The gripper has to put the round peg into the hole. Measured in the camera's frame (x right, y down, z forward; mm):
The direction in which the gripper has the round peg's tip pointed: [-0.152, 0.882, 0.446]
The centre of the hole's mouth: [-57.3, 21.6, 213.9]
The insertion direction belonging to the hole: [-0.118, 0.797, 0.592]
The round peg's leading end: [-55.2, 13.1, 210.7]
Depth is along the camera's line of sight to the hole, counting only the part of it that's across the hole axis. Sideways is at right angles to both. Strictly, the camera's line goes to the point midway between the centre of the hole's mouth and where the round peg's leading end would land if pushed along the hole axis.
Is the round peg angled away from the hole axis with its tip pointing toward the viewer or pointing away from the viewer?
toward
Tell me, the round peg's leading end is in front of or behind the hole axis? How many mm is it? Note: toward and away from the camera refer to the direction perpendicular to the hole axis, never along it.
2.1 mm behind
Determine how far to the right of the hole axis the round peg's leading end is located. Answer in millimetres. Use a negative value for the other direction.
+1.6
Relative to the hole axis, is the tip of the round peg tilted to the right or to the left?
left
